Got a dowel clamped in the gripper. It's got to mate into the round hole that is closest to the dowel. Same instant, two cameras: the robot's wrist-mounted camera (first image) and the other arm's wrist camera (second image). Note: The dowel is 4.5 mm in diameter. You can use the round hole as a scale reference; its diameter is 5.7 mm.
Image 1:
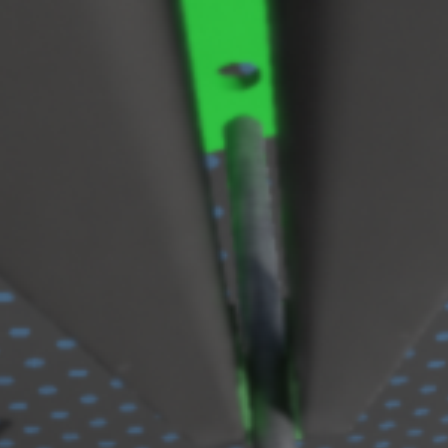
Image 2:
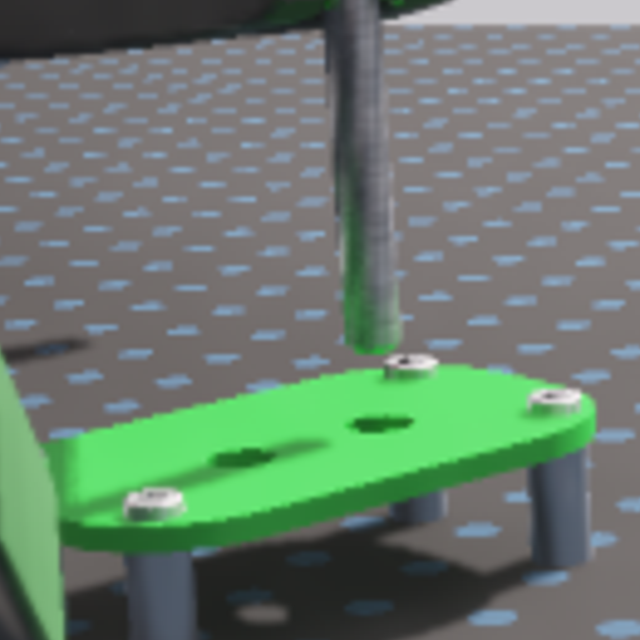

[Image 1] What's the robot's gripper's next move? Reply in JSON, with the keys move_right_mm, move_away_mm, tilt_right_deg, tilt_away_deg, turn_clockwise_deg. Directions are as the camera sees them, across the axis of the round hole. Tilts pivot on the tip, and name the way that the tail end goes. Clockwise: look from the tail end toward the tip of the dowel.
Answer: {"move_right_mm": 0.1, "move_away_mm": 0.0, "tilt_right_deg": 1, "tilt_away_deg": -1, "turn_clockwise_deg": 0}
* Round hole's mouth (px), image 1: (237, 77)
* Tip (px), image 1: (241, 122)
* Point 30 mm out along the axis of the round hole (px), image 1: (264, 313)
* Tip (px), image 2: (374, 349)
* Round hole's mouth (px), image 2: (380, 423)
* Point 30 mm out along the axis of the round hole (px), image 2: (355, 49)
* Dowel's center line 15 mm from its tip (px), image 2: (361, 164)
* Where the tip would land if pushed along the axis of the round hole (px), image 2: (378, 423)
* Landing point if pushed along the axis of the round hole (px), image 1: (236, 77)
